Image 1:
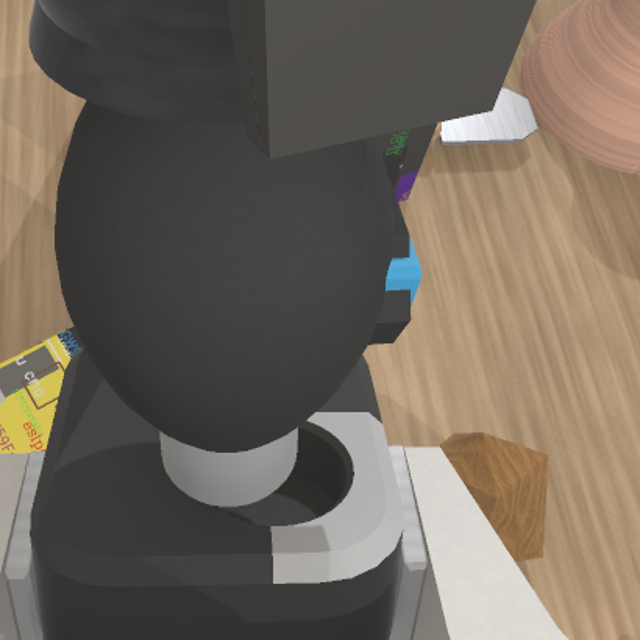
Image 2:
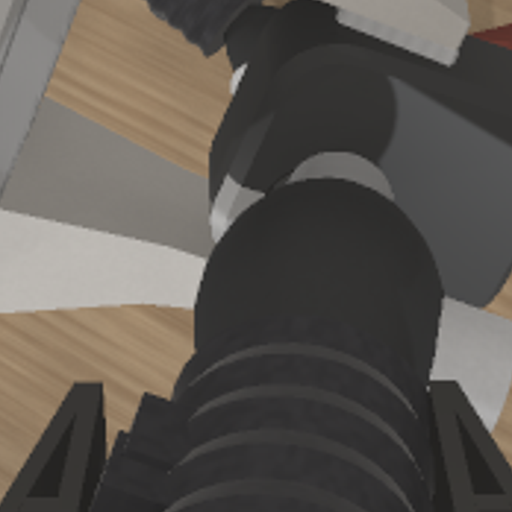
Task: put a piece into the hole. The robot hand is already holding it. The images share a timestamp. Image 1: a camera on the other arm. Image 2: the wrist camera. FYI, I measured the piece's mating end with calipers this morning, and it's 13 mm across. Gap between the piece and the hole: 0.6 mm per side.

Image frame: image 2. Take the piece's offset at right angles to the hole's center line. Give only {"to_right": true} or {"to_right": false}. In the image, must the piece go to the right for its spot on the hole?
{"to_right": false}
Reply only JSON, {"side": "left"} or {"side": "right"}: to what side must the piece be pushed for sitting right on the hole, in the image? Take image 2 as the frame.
{"side": "left"}
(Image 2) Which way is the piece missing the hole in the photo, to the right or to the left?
It's missing it to the right.
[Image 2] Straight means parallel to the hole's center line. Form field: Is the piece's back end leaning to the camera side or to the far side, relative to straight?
The back end leans 7° to the camera side.
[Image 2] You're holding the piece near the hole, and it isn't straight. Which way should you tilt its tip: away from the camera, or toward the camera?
toward
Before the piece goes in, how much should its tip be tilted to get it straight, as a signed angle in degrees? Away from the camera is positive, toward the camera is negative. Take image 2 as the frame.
-7°
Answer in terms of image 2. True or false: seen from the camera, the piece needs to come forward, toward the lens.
False
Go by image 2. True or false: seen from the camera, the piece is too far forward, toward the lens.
True
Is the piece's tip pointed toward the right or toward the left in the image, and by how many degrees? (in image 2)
Toward the right, 9°
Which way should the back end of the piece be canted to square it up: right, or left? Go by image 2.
It should be canted right.
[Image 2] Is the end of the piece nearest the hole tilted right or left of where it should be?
right
